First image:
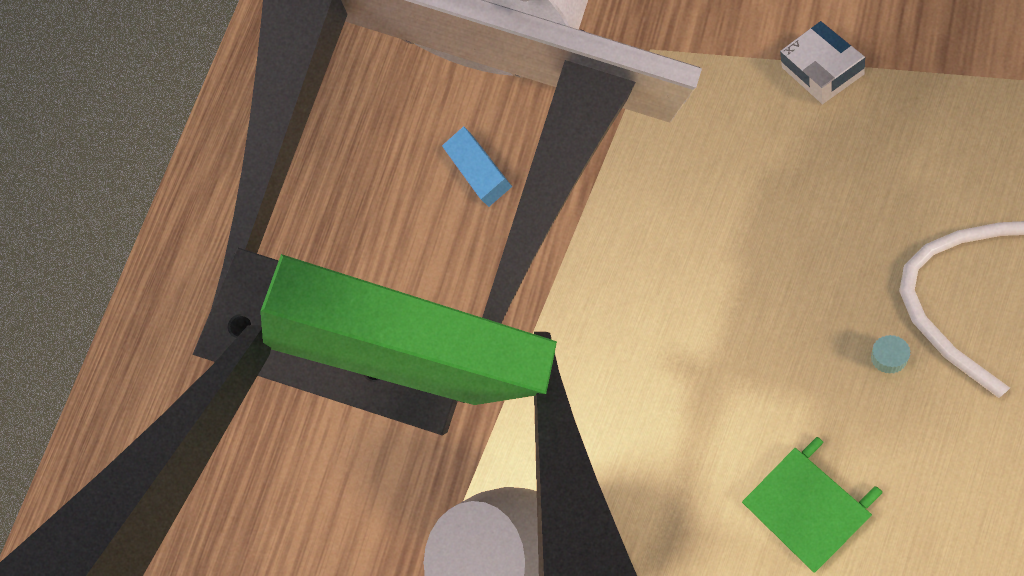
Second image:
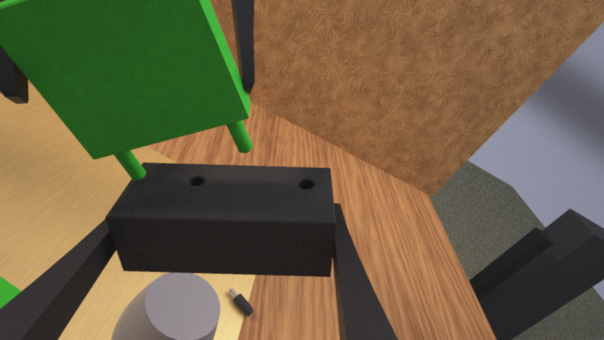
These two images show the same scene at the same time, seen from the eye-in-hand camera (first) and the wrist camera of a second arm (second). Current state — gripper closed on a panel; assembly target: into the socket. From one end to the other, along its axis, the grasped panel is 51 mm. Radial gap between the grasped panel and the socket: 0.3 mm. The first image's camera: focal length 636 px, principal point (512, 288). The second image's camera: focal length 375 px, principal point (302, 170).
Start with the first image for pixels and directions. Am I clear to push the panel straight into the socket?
Not yet. Swing the panel's tail end 18 deg left, pivoting on its leading end. Turn it 4 deg clockwise, as seen from its tail end. Move the panel 16 mm left and 4 mm toward the top of the picture. Then push it straight in.
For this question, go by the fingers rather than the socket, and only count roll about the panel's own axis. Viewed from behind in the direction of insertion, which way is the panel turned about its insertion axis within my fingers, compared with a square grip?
Clockwise
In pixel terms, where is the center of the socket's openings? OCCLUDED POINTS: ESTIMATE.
(307, 347)
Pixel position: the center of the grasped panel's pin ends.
(371, 363)
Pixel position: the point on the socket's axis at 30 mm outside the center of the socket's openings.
(262, 331)
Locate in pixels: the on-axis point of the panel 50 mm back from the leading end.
(419, 327)
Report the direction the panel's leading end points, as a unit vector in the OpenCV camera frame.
[-0.35, 0.21, 0.91]
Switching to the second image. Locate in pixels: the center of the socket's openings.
(251, 182)
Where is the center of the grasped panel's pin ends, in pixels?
(192, 163)
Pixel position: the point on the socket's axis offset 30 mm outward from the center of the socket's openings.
(245, 86)
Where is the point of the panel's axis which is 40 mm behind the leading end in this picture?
(112, 29)
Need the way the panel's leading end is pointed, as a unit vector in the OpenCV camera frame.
[0.26, 0.73, 0.63]
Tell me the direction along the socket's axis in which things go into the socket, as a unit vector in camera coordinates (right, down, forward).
[-0.03, 0.83, 0.55]
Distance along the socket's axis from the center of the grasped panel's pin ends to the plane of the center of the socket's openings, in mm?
7 mm
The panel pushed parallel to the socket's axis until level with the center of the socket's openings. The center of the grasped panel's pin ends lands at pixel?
(195, 182)
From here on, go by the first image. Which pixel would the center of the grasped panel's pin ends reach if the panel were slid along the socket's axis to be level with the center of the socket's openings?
(376, 365)
